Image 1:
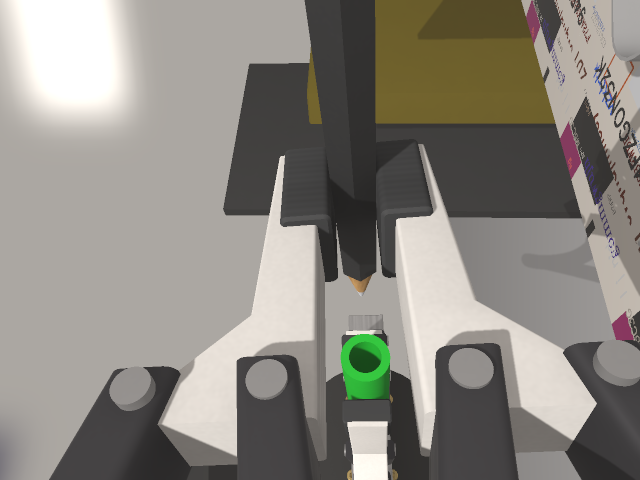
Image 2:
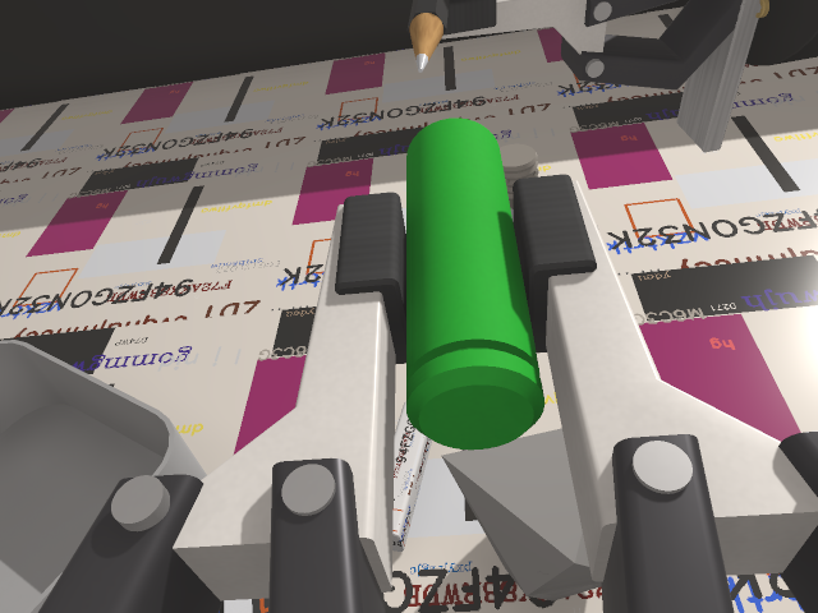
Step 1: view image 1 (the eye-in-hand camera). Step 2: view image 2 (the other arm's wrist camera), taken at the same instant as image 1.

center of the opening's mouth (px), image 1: [365, 357]
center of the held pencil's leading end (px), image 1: [361, 294]
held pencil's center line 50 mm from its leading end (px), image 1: [353, 182]
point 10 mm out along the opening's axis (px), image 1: [364, 344]
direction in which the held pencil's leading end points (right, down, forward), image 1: [0.10, 0.47, 0.88]
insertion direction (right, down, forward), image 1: [0.10, 0.55, 0.83]
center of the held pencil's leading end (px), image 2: [420, 70]
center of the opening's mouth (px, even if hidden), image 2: [453, 160]
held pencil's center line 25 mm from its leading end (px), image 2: [428, 15]
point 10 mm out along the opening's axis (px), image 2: [450, 126]
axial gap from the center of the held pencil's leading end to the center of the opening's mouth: 31.5 mm
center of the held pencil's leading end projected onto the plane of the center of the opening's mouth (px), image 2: [423, 164]
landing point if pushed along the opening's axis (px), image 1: [365, 342]
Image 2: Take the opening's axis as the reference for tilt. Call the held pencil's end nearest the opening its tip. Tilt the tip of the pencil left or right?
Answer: Right
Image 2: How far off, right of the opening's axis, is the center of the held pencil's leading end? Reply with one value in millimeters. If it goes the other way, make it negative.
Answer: -4.7
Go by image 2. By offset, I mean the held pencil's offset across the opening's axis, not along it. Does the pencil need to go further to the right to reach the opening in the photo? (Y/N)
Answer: Y
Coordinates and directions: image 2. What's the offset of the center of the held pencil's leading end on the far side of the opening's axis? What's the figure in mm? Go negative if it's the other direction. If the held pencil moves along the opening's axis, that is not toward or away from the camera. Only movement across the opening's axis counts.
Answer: 0.3
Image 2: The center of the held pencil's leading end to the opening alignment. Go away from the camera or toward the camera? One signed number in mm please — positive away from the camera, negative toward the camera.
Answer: -0.3
